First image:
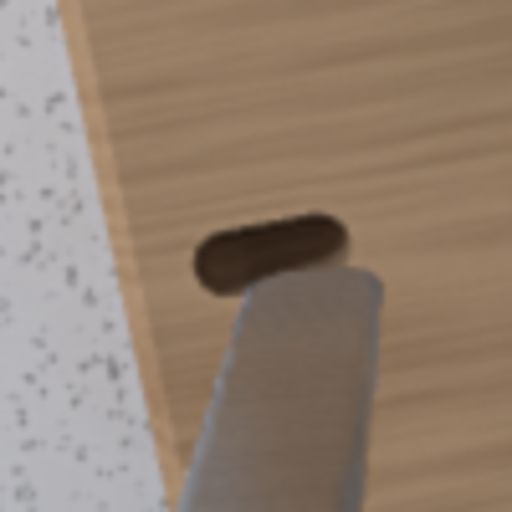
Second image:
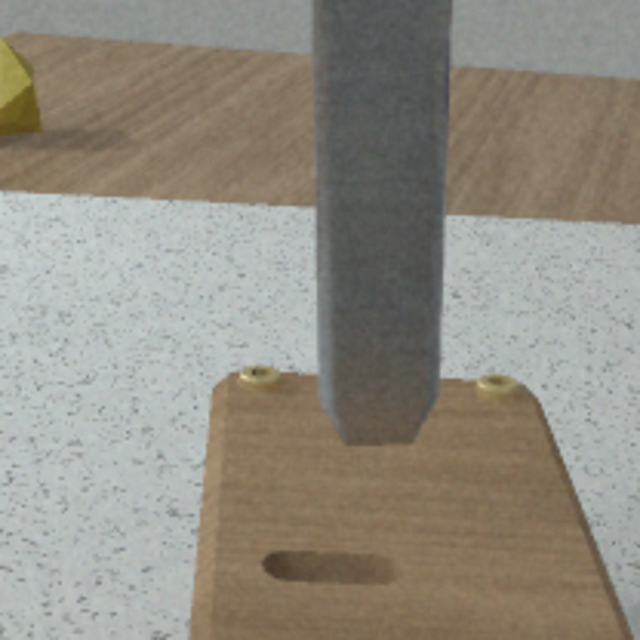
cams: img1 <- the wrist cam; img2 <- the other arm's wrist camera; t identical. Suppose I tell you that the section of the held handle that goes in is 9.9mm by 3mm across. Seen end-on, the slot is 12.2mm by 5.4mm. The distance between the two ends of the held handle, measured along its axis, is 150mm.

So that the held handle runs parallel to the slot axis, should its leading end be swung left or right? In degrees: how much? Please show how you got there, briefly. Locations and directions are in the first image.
Leading end at [316, 281]
30 mm back along its center line: [290, 409]
If it were straight, that would be at [343, 429]
The difference has a component of 49.0 px left
At about 16.95 px/mm, that's 49.0 / 16.95 = 2.9 mm
Its back end leans asin(2.9 / 30) = 6° that way, so its leading end points right
=> Left, 6°

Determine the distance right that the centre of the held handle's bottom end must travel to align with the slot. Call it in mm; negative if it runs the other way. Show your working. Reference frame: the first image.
Leading end at [316, 281], slot at [272, 255]
Gap along the axis ≈ 12.0 mm
Pushed straight in, it lands at [308, 235]
Its miss has a component of 38.6 px right
Scale that way ≈ 13.16 px/mm
Offset = 38.6 / 13.16 = 2.9 mm
=> -2.9

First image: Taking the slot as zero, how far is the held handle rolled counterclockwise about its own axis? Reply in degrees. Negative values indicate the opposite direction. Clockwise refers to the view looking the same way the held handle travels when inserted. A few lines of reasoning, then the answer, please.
Across its leading end, its midline runs from [275, 285] to [357, 277]
Matched to the slot, that would run from [275, 288] to [357, 274]
So it's rolled about 3° clockwise
=> -3

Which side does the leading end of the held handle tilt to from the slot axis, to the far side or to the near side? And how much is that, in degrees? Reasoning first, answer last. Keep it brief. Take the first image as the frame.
Leading end at [316, 281]
30 mm back along its center line: [290, 409]
If it were straight, that would be at [343, 429]
The difference has a component of 27.2 px to the near side
At about 15.85 px/mm, that's 27.2 / 15.85 = 1.7 mm
Its back end leans asin(1.7 / 30) = 3° that way, so its leading end points to the far side
=> Far side, 3°
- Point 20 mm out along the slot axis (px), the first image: [282, 337]
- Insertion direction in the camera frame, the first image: [0.00, -0.38, 0.92]
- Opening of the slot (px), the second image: [330, 567]
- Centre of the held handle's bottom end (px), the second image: [378, 441]
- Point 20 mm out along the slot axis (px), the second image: [352, 354]
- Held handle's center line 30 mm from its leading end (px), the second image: [381, 57]
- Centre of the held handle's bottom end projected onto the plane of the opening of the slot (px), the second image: [363, 563]

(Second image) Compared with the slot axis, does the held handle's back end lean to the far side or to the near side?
Far side

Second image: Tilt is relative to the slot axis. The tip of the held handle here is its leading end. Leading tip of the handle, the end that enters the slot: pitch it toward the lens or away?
Away
